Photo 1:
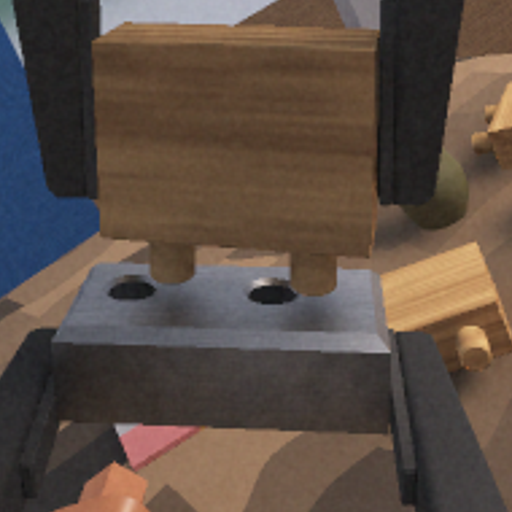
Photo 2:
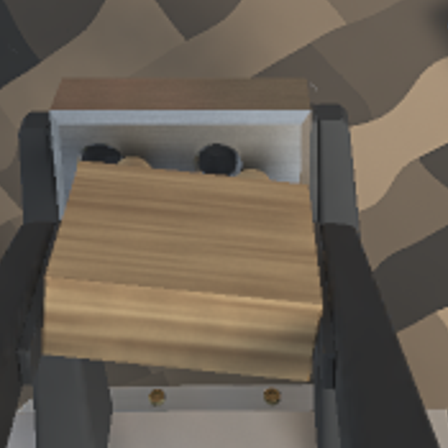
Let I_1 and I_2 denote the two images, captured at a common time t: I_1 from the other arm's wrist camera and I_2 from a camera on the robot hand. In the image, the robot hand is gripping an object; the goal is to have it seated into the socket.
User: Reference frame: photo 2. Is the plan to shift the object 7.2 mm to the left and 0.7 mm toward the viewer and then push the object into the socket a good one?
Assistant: Not yet. Roll the object 7 deg anticlockwise, as seen from its rear end. Then make that move, and guide it straight in.
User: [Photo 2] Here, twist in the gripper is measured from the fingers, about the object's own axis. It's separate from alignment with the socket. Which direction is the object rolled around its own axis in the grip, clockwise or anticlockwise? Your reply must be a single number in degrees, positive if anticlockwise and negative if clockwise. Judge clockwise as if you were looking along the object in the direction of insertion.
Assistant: -7
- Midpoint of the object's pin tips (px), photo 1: (242, 281)
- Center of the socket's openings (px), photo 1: (201, 289)
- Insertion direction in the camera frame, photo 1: [0.01, 0.98, 0.22]
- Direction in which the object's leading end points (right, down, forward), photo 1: [0.01, 0.98, 0.22]
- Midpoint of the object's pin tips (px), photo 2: (192, 177)
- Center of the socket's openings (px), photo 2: (158, 164)
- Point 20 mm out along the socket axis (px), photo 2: (149, 225)
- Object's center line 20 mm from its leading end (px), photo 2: (187, 241)
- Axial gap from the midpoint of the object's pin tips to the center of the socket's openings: 2.4 mm
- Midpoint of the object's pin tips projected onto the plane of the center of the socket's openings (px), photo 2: (193, 171)
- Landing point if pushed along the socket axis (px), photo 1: (242, 294)
